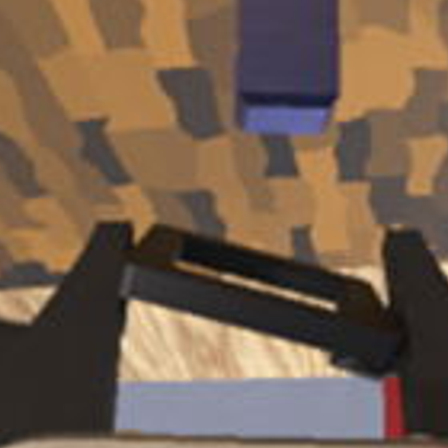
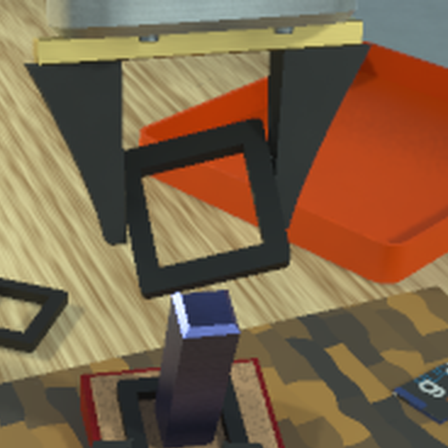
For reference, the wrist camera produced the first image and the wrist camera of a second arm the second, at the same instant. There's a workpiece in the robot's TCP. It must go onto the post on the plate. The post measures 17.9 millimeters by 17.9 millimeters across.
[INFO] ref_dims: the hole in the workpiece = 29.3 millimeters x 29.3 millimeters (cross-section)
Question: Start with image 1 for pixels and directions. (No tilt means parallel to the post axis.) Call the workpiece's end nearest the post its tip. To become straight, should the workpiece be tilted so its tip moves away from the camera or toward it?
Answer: It should be tilted so its tip moves away from the camera.
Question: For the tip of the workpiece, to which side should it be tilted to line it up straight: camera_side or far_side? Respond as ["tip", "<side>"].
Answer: ["tip", "far_side"]
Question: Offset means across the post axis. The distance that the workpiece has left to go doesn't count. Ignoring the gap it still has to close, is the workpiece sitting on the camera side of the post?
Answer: Yes
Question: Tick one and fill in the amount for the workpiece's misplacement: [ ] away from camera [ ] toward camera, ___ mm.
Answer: Toward camera, 8.8 mm
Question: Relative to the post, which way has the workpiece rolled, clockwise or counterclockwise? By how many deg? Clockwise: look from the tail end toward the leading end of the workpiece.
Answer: counterclockwise, 1°
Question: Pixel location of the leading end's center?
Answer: (264, 271)
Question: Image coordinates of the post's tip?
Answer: (285, 121)
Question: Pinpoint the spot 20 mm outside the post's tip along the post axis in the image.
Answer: (284, 229)
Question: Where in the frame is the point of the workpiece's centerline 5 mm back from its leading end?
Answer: (256, 300)
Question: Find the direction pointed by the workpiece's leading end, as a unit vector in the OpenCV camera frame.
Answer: [0.25, -0.93, -0.28]
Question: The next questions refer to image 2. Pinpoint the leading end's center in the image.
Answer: (201, 213)
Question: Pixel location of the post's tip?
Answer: (206, 308)
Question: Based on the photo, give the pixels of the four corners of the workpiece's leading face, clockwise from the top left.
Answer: (115, 162), (261, 125), (291, 267), (142, 301)
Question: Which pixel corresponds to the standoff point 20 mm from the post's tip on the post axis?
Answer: (216, 259)
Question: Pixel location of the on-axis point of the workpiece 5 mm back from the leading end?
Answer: (201, 205)
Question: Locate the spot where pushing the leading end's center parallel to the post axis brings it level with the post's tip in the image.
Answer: (188, 289)
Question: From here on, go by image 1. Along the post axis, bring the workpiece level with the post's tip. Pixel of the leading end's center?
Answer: (266, 103)
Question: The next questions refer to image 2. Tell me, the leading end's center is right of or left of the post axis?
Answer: left
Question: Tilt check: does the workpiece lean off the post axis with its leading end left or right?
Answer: right
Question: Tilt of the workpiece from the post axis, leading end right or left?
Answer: right
